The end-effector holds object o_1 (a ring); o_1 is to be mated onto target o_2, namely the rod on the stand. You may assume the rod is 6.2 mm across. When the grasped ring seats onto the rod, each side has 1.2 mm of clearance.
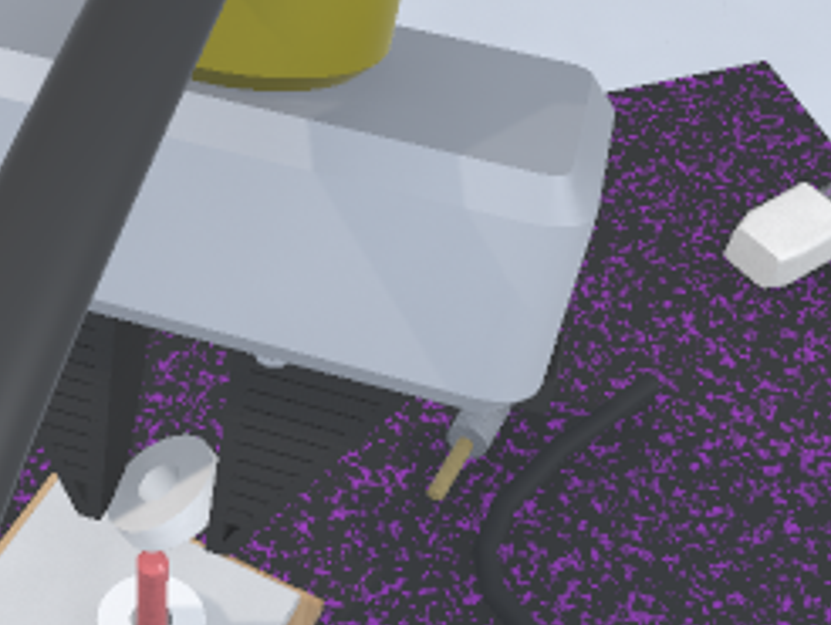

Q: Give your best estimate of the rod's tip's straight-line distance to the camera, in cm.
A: 28.0 cm
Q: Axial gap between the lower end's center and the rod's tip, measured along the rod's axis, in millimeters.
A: 17.4 mm
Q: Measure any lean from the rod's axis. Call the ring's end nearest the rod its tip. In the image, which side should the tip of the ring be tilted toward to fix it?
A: Left
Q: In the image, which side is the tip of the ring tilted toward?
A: Right
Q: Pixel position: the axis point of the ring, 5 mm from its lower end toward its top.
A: [162, 486]
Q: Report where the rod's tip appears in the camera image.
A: [152, 558]
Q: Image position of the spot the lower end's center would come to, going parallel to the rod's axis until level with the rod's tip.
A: [174, 556]
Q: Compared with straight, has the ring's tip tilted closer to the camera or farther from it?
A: Closer to the camera.
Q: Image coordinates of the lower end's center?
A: [176, 503]
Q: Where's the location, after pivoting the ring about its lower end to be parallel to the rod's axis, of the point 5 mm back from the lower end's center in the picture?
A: [177, 487]
